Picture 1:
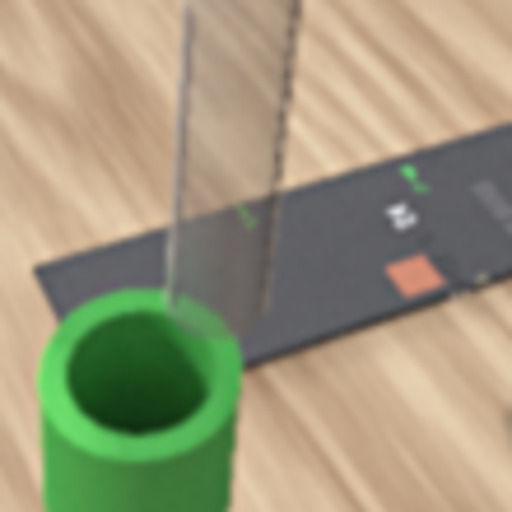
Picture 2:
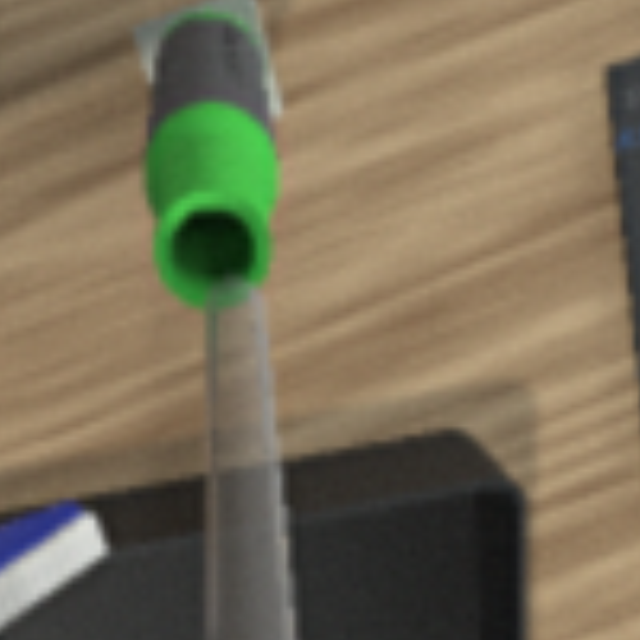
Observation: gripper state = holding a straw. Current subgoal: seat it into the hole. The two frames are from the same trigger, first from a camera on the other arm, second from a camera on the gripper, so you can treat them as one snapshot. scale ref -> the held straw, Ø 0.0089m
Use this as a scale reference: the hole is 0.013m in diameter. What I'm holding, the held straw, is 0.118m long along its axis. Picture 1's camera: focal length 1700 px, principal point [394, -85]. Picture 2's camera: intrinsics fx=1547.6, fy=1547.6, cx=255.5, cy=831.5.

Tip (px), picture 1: [217, 298]
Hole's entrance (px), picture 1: [141, 371]
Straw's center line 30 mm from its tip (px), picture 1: [238, 49]
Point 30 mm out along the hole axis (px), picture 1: [146, 131]
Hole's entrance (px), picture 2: [212, 251]
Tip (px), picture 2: [234, 308]
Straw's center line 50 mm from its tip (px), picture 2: [242, 456]
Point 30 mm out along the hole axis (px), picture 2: [214, 324]
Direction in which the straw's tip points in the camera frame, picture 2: [-0.03, -0.63, 0.78]
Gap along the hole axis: 4.9 mm
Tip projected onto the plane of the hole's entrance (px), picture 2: [234, 297]
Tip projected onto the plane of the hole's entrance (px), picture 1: [214, 333]
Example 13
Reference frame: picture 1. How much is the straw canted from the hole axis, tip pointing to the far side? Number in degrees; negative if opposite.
0
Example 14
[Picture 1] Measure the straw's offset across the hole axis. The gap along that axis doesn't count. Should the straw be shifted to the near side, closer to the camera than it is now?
Yes
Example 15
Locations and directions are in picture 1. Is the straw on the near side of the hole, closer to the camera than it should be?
No
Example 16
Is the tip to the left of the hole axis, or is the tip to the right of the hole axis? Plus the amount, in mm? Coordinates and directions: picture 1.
Right, 6.3 mm
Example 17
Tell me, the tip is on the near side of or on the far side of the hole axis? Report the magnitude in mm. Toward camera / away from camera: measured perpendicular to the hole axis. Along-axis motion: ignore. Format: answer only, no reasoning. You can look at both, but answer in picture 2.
Far side, 6.9 mm
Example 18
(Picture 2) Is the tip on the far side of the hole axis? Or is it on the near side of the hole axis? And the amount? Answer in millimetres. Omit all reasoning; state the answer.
Far side, 6.9 mm
